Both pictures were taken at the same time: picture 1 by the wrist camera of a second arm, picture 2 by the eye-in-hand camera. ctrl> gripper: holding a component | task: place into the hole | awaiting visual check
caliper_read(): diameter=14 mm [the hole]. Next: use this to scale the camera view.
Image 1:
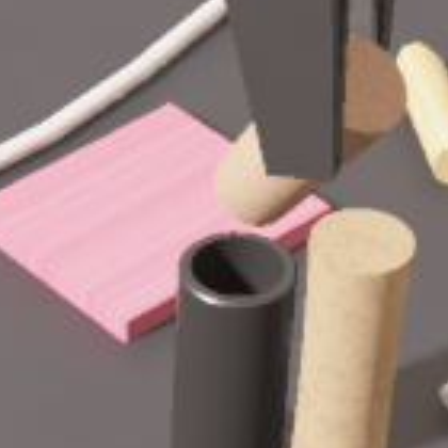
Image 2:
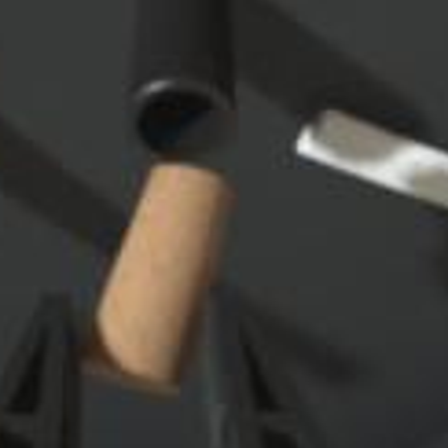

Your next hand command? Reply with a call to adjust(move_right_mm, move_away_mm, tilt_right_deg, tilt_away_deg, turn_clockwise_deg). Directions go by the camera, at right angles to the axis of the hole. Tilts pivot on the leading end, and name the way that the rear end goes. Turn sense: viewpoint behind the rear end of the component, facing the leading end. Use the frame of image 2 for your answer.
adjust(-2.0, -0.9, 14, -30, 0)
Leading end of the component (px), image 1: [252, 188]
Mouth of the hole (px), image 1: [237, 266]
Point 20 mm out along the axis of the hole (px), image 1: [244, 158]
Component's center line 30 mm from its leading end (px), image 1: [351, 90]
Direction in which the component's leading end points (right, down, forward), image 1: [-0.29, 0.36, 0.89]
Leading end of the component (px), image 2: [192, 182]
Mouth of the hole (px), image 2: [180, 125]
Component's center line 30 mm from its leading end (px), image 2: [133, 366]
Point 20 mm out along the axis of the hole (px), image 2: [178, 205]
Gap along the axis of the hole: 13.4 mm
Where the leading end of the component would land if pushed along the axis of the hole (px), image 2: [193, 130]
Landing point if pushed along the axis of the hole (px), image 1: [247, 260]
